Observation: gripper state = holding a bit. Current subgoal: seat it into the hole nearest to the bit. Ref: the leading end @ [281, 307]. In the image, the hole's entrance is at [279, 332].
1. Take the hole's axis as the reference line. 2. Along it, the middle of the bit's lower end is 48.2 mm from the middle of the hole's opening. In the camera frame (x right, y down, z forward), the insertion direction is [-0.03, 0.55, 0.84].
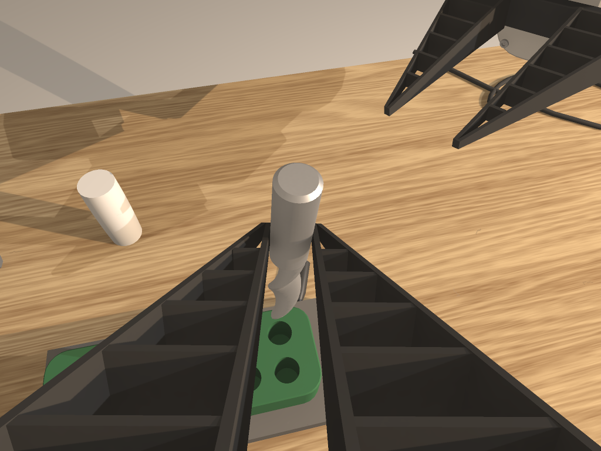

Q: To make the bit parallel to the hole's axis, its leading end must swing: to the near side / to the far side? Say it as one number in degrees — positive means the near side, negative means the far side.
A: 2

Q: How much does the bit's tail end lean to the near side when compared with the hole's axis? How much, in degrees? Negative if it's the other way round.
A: 2

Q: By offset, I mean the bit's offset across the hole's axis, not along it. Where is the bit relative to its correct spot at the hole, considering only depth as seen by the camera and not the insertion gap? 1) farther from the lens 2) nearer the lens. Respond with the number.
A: 2

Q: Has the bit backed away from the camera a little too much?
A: No

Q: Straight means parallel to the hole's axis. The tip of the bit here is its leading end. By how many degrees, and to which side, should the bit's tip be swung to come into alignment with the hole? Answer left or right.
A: 3 degrees, right
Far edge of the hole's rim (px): [279, 321]
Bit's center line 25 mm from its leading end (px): [284, 284]
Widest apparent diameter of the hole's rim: 25 px
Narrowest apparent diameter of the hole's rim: 24 px
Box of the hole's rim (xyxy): [267, 321, 291, 344]
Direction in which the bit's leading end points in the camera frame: [-0.09, 0.53, 0.85]
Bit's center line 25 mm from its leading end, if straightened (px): [280, 282]
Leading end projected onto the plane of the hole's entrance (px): [282, 341]
